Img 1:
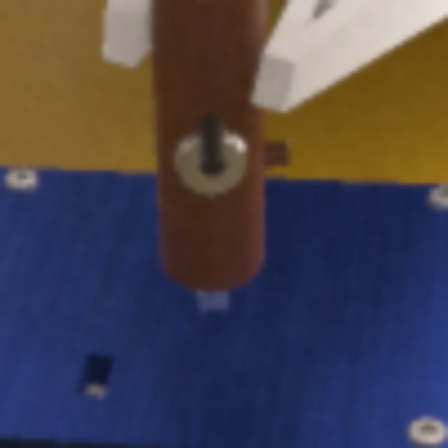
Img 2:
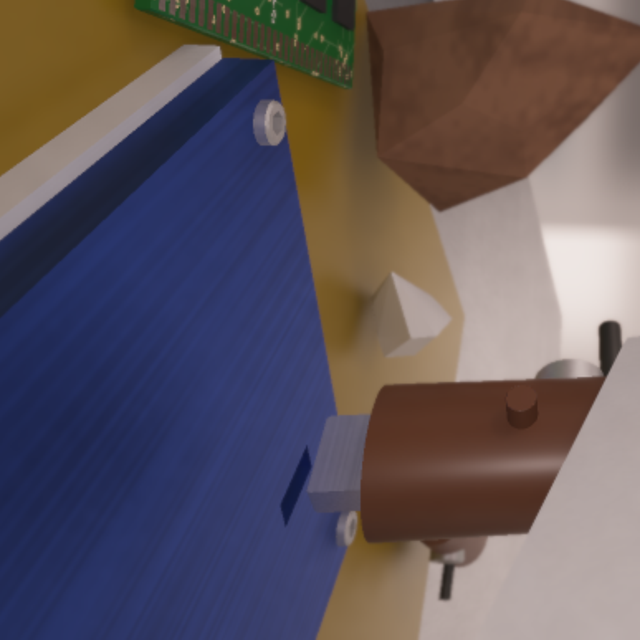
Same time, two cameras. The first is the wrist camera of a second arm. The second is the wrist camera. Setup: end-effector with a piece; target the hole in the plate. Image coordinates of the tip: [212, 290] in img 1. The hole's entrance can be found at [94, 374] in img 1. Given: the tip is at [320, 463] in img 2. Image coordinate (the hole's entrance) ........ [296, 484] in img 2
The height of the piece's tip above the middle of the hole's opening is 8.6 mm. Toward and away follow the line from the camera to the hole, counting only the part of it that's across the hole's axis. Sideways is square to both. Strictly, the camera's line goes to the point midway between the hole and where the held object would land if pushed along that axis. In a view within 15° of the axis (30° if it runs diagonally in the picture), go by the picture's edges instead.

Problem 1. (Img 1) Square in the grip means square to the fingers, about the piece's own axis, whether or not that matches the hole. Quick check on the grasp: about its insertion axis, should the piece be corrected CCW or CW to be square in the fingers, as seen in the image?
CW
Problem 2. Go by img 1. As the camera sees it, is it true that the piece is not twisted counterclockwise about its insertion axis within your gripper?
No
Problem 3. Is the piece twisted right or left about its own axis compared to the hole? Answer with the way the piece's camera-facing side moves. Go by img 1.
Right
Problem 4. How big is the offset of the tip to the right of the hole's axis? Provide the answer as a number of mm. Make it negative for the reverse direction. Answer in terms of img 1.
17.6
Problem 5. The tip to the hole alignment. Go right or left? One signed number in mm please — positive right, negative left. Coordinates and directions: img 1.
-17.6
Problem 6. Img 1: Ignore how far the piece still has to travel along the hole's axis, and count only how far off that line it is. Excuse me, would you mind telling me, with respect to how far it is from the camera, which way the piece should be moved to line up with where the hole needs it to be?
Nearer the camera
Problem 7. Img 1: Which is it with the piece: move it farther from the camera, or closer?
Move it closer to the camera, 7.1 mm.
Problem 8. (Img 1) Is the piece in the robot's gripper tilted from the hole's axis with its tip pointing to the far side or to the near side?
Far side
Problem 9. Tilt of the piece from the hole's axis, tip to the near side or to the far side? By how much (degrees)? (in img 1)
4° to the far side
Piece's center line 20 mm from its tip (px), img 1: [210, 172]
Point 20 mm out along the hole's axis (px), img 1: [85, 256]
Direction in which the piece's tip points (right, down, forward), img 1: [0.05, 0.69, 0.72]
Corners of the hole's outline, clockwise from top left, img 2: [307, 444], [311, 466], [285, 527], [280, 505]
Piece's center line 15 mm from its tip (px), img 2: [457, 456]
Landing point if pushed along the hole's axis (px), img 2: [241, 462]
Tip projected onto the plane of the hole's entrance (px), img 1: [213, 339]
